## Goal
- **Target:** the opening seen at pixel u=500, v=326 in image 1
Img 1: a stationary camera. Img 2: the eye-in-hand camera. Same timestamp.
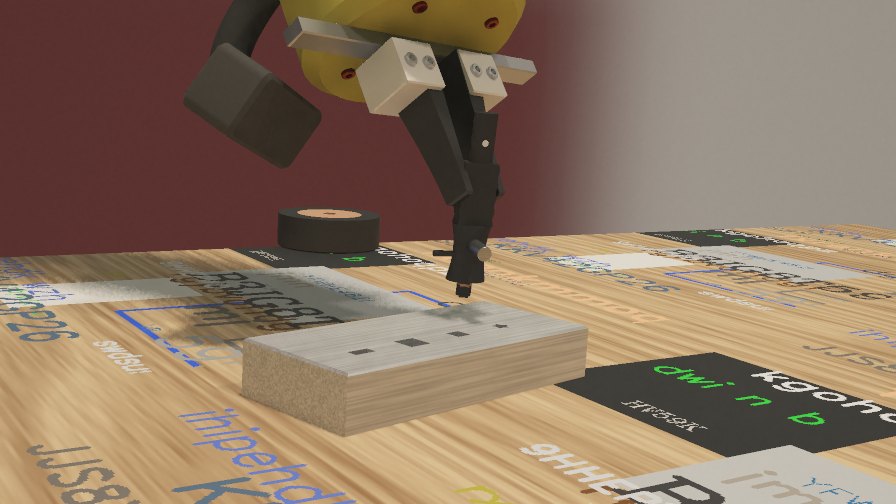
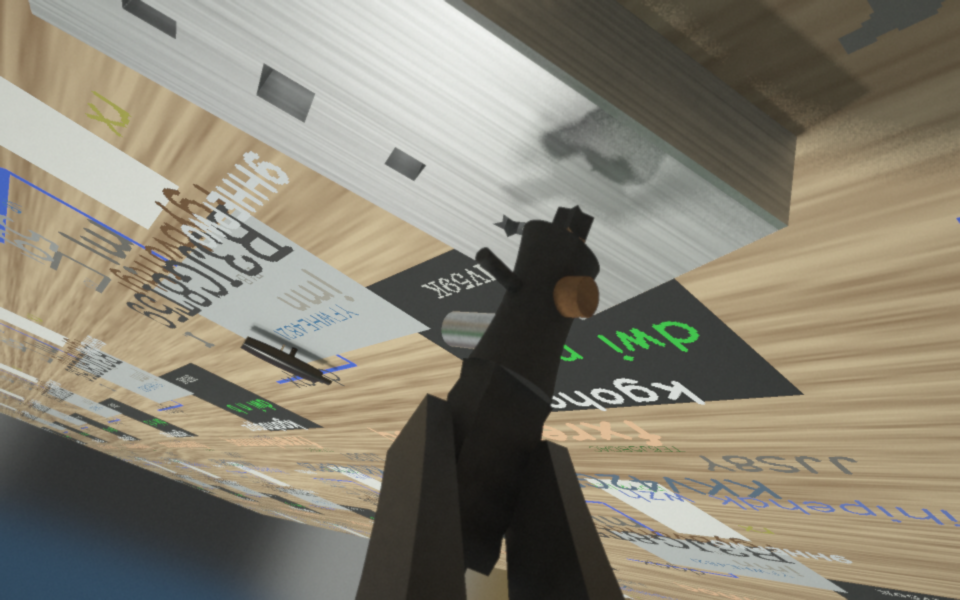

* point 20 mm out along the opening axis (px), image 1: [504, 264]
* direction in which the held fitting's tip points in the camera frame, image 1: [-0.12, 0.96, 0.26]

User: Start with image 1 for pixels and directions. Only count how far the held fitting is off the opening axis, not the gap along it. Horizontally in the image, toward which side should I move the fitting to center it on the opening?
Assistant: The right.

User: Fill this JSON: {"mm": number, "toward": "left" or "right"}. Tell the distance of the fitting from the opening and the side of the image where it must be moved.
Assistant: {"mm": 13, "toward": "right"}
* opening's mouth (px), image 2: [511, 227]
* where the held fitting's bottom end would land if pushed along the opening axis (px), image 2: [586, 178]
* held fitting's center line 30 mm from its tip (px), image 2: [493, 425]
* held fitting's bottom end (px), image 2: [576, 214]
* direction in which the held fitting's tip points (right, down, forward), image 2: [0.37, -0.86, 0.35]

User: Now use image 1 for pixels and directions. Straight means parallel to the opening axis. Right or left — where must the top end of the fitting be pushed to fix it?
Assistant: It must be pushed to the left.

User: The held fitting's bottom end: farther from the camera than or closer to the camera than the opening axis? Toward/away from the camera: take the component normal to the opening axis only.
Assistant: farther
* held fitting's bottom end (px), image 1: [462, 296]
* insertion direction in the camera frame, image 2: [0.30, -0.84, 0.45]

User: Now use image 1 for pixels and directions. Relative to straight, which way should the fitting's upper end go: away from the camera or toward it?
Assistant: Its upper end should go away from the camera.

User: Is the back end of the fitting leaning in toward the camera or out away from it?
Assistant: toward

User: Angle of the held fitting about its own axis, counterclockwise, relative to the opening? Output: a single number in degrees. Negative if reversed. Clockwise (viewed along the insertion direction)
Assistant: -25

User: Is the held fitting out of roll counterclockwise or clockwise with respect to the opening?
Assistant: clockwise
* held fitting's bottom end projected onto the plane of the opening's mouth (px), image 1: [461, 314]

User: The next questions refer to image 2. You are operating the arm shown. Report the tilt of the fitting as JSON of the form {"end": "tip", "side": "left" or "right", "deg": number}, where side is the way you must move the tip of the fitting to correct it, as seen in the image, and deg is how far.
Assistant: {"end": "tip", "side": "left", "deg": 4}

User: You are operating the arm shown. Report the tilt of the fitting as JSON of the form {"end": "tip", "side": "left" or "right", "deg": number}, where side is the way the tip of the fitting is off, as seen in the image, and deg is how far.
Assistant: {"end": "tip", "side": "right", "deg": 4}
